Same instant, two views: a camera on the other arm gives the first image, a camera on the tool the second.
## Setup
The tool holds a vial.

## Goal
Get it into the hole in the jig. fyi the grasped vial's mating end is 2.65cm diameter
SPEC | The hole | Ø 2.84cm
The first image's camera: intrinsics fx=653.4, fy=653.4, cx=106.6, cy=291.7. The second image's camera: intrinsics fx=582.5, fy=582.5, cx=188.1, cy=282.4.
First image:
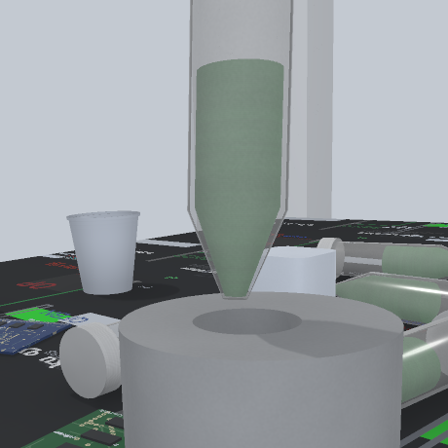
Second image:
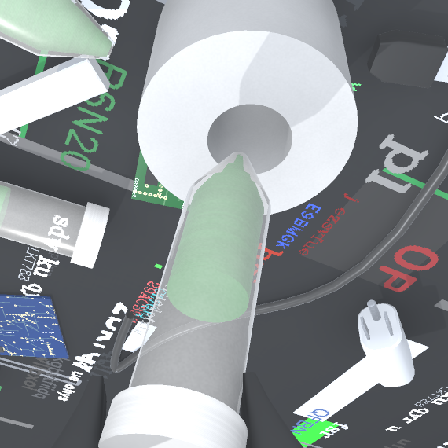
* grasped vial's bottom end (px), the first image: (235, 298)
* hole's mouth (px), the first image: (246, 320)
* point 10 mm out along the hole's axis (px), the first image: (245, 283)
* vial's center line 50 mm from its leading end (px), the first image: (238, 110)
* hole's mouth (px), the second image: (249, 141)
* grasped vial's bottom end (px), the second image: (238, 159)
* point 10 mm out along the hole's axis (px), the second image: (249, 159)
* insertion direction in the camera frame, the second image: [0.07, -0.76, 0.65]
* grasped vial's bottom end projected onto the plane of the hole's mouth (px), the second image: (239, 150)
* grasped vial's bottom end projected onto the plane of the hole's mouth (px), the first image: (235, 316)
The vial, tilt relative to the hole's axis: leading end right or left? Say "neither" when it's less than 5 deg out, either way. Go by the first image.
neither
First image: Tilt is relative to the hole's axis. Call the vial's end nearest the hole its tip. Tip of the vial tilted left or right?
Left
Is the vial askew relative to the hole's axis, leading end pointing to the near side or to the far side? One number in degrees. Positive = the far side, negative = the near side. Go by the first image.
-7
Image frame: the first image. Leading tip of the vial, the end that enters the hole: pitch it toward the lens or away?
Away
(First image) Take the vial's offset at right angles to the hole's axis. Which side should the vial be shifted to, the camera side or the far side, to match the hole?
The camera side, 4.2 mm.
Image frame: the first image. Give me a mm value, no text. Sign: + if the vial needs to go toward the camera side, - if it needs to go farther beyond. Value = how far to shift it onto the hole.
4.2
